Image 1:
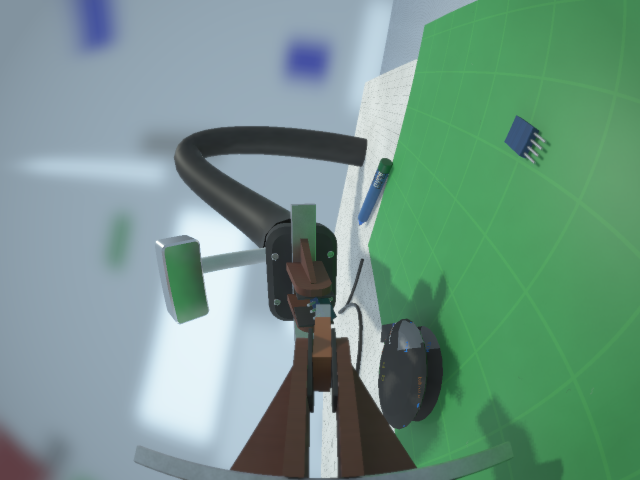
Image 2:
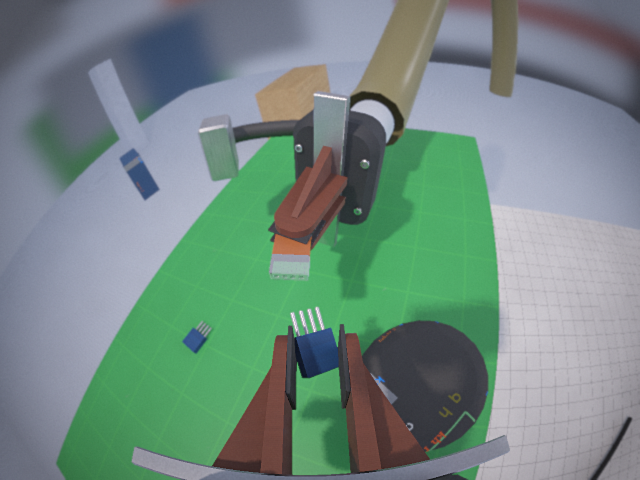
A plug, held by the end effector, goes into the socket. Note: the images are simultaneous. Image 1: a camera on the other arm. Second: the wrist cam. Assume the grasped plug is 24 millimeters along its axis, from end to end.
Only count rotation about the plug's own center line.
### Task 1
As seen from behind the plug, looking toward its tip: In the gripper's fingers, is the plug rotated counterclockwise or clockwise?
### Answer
clockwise
